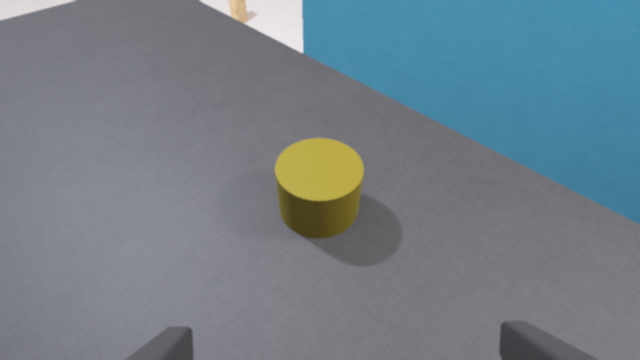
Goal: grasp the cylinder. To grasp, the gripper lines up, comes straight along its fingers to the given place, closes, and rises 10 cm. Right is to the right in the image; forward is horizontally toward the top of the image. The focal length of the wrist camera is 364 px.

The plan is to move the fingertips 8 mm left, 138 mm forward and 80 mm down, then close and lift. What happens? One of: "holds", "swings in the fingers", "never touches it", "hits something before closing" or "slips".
holds

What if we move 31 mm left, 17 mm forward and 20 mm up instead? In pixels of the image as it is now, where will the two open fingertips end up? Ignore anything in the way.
(75, 252) and (396, 248)

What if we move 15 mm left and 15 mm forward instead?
(154, 295) and (435, 290)

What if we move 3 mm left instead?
(184, 344) and (491, 338)

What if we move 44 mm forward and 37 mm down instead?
(237, 270) and (435, 267)
